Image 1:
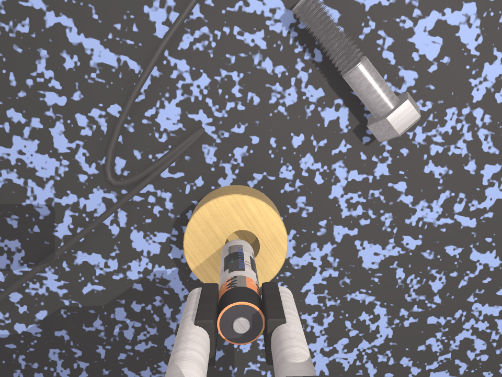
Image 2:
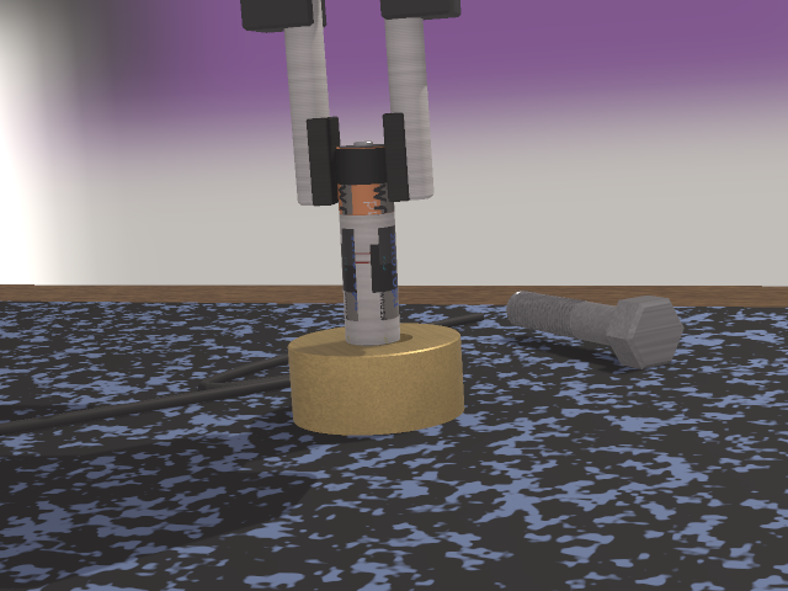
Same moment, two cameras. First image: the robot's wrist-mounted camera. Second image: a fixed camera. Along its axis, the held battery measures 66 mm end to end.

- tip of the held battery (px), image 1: [237, 254]
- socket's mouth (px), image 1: [242, 246]
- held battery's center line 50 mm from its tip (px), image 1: [240, 302]
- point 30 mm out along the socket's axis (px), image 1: [243, 270]
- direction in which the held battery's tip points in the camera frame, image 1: [-0.06, -0.22, 0.97]
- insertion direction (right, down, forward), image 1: [-0.04, -0.21, 0.98]
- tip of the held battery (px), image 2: [373, 340]
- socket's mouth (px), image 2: [383, 338]
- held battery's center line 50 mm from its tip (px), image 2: [365, 191]
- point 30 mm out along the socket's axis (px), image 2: [378, 250]
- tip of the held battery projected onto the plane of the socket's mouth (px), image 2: [373, 341]
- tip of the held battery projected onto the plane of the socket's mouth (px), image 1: [237, 254]
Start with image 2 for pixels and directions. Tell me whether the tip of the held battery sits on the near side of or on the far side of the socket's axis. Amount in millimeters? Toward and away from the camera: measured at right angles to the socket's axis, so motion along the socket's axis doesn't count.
near side, 3.7 mm
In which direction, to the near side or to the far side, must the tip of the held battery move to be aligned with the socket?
far side
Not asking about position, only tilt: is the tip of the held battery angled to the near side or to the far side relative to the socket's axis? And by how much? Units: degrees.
far side, 1.0°
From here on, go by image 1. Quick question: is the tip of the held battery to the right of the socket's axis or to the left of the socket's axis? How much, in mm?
left, 2.8 mm
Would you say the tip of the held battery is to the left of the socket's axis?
yes
